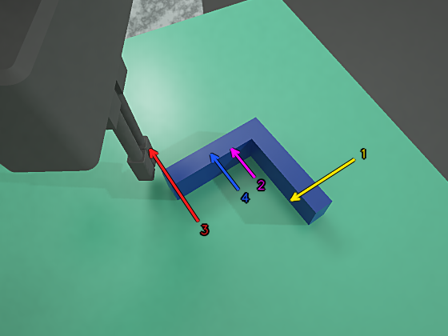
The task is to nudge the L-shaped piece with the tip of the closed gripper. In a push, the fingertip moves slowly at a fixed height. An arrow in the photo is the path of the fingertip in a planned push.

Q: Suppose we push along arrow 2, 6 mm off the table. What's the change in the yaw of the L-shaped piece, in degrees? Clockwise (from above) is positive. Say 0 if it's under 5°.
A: 0
